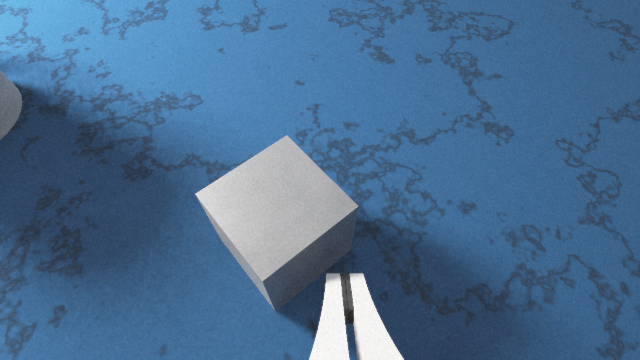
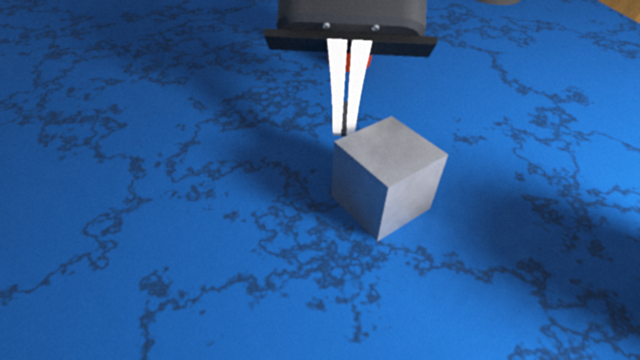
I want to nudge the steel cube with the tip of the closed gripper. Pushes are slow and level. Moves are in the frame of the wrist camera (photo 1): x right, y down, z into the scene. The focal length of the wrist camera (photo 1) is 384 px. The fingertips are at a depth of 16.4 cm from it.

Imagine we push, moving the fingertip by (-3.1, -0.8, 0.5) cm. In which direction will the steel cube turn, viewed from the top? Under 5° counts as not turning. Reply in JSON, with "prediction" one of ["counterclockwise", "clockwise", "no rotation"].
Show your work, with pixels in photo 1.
The push goes from (344, 279) to (274, 258).
In photo 1, it goes mostly left.
The center of mass is at (281, 224). Projected to the push's height, it's at (279, 215).
The push's line passes below the center of mass.
Pushing left, below the center of mass, turns it clockwise.
Answer: {"prediction": "clockwise"}
